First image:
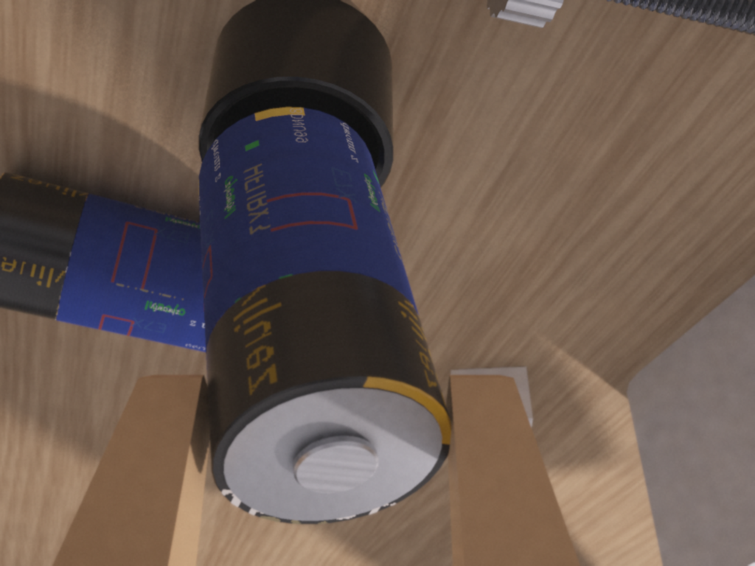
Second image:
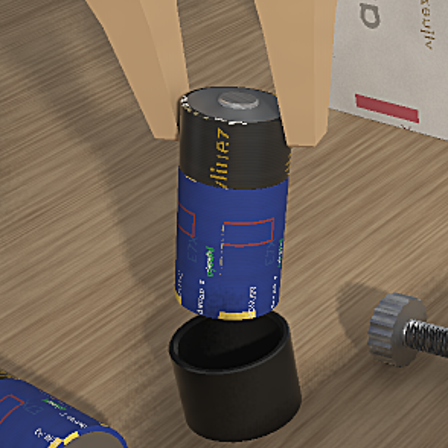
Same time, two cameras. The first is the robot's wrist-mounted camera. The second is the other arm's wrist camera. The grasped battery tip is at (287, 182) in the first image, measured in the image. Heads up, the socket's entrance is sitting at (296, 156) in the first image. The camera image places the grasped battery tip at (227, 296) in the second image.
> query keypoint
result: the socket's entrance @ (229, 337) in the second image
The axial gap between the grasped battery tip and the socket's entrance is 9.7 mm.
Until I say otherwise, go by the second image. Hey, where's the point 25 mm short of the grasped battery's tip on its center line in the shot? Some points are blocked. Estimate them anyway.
(232, 204)
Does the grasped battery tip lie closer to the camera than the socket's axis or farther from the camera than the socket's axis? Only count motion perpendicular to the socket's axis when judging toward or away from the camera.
farther
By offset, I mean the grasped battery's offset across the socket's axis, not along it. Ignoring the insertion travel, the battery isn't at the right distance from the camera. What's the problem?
It's too far from the camera.
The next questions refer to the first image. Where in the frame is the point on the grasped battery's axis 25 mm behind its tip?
(307, 298)
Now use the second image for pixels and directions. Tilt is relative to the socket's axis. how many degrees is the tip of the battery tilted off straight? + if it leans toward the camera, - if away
+2°
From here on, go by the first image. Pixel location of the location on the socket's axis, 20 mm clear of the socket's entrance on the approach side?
(288, 252)
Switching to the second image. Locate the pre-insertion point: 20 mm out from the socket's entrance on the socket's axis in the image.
(214, 269)
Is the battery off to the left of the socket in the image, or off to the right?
It's off to the right.
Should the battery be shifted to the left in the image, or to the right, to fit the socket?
It should be shifted to the left.
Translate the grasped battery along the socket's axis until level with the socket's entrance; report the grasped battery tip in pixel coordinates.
(233, 328)
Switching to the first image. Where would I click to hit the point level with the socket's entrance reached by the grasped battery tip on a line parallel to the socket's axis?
(291, 137)
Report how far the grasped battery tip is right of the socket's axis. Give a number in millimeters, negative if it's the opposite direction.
-1
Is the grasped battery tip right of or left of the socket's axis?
left
